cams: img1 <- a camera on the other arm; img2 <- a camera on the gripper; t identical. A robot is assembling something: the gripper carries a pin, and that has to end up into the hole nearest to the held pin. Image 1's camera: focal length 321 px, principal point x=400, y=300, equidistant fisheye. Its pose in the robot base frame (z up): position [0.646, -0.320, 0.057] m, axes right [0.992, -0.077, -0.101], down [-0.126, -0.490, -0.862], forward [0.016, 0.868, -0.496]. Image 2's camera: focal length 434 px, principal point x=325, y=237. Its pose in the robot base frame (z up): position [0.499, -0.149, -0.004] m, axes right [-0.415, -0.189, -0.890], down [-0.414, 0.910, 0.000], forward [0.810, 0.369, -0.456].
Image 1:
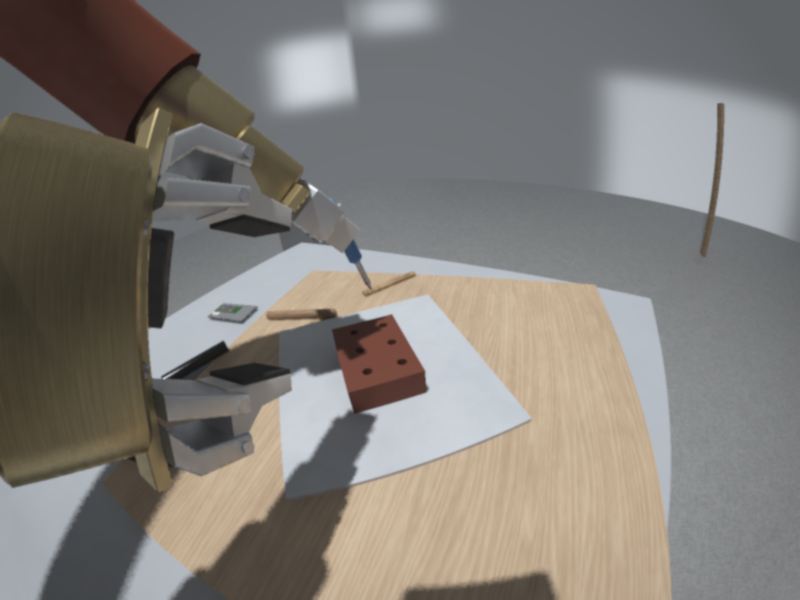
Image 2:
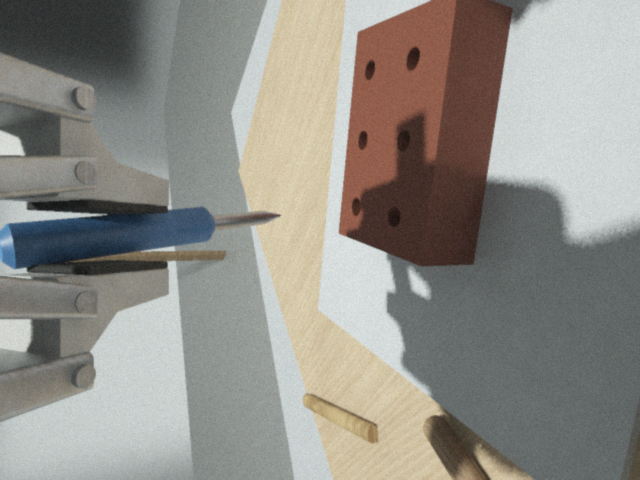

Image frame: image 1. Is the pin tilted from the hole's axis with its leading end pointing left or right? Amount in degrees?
right, 16°
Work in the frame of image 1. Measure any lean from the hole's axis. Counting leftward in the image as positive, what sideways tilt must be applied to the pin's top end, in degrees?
-16°
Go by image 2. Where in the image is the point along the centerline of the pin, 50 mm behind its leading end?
x=130, y=232
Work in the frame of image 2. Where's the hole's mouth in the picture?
x=355, y=206
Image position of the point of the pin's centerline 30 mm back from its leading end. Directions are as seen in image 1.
x=355, y=257
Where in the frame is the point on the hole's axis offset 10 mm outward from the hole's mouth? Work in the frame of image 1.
x=381, y=314
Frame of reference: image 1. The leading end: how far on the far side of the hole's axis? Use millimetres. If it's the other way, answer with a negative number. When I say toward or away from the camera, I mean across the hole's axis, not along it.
2.7
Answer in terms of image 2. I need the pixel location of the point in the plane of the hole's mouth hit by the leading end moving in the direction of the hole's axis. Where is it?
x=360, y=217
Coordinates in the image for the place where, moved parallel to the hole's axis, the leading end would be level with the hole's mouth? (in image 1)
x=377, y=323
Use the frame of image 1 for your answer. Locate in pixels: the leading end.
x=371, y=290
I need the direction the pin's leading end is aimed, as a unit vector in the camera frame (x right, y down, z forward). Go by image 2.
[0.74, -0.13, 0.66]
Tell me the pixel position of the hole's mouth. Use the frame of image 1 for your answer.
x=383, y=324
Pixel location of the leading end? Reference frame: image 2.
x=280, y=215
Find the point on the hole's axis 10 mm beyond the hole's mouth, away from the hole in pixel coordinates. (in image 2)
x=332, y=206
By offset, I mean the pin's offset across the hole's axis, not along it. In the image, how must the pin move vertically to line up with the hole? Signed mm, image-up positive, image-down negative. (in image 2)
+3.9 mm
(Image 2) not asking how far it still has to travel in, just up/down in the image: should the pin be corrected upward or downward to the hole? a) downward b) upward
b
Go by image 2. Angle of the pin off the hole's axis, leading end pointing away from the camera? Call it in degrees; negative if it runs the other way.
15
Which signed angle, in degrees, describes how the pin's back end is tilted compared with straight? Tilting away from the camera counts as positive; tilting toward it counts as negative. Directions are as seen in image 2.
-15°
